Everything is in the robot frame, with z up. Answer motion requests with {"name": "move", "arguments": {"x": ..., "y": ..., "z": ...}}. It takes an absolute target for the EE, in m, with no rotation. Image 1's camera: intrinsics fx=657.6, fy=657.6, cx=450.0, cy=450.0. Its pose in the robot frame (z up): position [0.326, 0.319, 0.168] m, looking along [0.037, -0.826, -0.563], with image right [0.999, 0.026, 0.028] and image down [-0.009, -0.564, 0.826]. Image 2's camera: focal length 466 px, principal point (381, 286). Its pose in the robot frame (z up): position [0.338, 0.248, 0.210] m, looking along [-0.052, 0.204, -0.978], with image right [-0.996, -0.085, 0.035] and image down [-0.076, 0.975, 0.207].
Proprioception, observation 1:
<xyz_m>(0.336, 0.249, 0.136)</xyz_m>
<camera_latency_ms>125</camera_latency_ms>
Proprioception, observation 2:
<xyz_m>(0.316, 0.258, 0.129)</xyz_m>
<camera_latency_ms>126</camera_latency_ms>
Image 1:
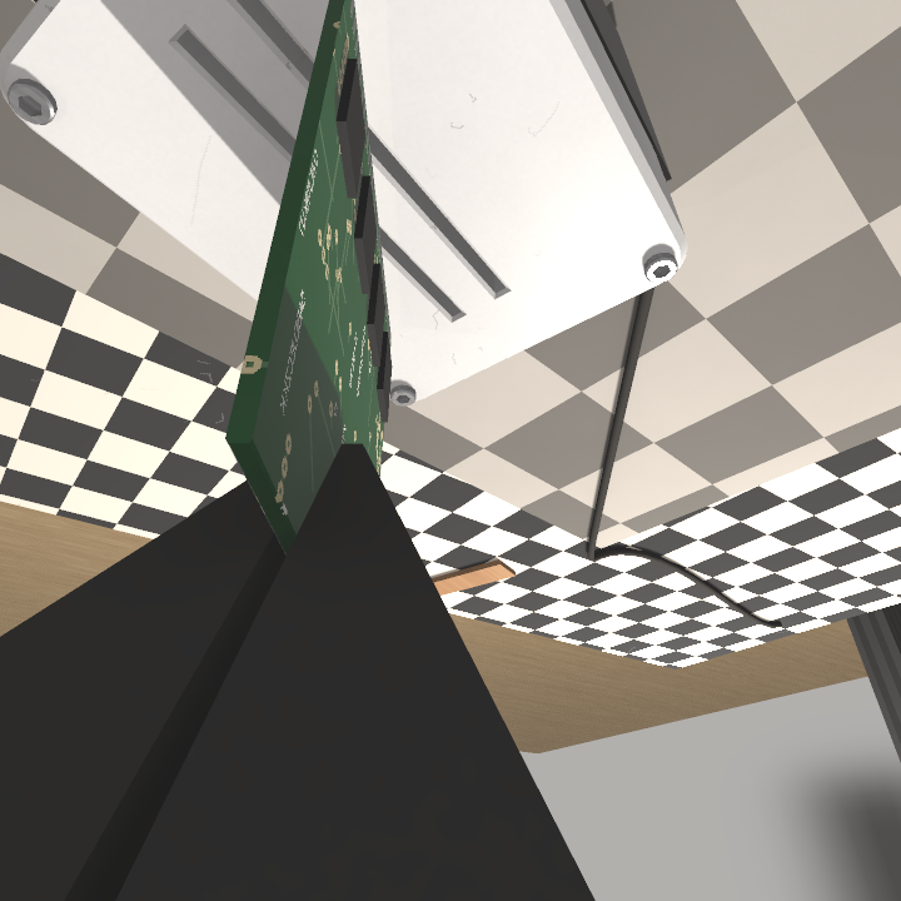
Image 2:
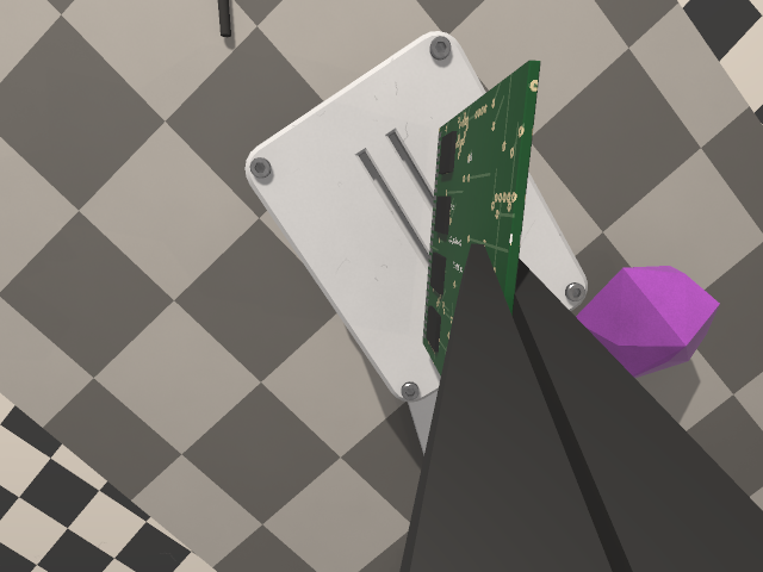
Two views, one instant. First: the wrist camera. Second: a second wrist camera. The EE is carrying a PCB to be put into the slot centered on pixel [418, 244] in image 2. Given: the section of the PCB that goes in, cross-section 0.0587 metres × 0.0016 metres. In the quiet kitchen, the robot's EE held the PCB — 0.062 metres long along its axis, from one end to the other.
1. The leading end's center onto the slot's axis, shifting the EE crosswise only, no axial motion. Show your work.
Now at (0.316, 0.258, 0.129)
Move by (0.003, 0.002, 0.000)
x: 0.316 + 0.003 = 0.319
y: 0.258 + 0.002 = 0.260
z: 0.129 + 0.000 = 0.129
=> {"name": "move", "arguments": {"x": 0.319, "y": 0.260, "z": 0.129}}
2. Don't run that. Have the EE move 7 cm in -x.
{"name": "move", "arguments": {"x": 0.246, "y": 0.258, "z": 0.129}}
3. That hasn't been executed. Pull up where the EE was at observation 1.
(0.336, 0.249, 0.136)
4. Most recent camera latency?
126 ms
